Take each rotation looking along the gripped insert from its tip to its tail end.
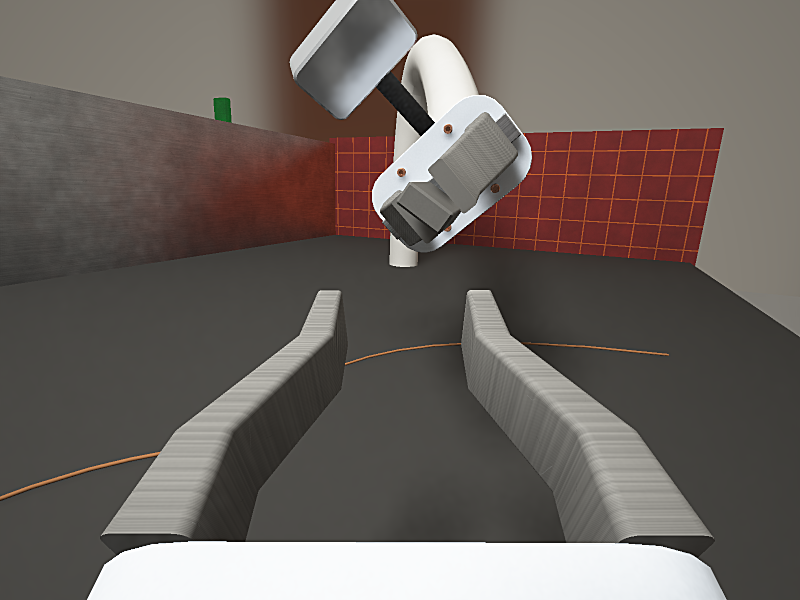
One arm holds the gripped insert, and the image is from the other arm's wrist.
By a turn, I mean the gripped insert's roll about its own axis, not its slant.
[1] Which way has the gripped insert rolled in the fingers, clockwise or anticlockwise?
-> Anticlockwise

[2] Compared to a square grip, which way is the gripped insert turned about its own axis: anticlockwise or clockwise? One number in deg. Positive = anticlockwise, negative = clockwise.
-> 14

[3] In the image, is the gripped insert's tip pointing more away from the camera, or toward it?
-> Toward
